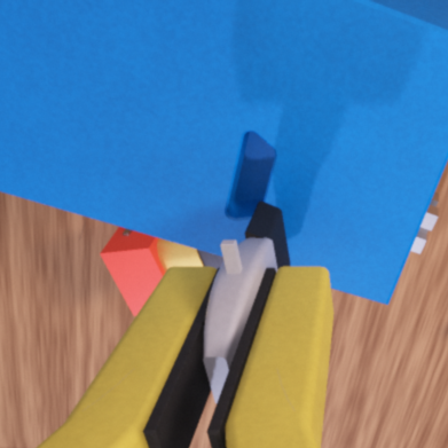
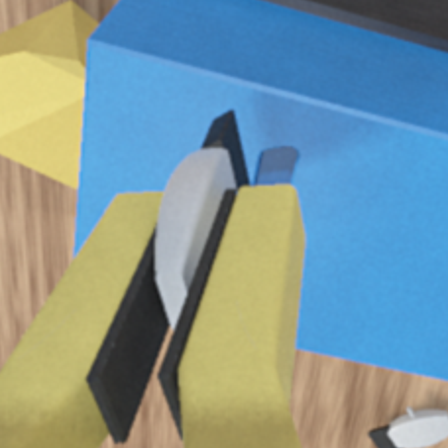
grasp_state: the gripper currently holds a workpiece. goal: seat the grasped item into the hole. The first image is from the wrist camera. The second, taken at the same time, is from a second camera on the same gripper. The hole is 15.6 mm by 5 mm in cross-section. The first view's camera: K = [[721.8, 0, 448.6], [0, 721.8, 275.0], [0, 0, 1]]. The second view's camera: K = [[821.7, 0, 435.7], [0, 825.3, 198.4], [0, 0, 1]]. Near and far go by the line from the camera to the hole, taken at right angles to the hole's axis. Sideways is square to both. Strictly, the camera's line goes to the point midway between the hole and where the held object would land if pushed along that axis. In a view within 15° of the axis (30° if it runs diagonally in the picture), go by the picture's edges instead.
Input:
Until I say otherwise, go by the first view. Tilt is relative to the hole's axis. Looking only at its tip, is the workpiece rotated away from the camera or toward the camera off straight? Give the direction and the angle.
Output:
Toward the camera, 2°
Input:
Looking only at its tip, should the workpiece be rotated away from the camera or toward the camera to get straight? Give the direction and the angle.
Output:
Away from the camera, 2°
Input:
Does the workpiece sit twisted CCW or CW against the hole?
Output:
It sits twisted 21° CCW.
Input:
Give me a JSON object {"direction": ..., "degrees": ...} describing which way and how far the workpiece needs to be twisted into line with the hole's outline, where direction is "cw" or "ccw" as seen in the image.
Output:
{"direction": "cw", "degrees": 21}
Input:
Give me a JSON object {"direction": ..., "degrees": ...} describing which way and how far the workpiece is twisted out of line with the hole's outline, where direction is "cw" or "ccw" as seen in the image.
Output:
{"direction": "ccw", "degrees": 21}
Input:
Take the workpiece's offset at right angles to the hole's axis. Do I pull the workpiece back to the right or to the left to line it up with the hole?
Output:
left
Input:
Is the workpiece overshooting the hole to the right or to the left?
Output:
right
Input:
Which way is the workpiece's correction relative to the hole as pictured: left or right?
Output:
Left
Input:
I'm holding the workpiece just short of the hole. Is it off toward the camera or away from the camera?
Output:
It's off away from the camera.
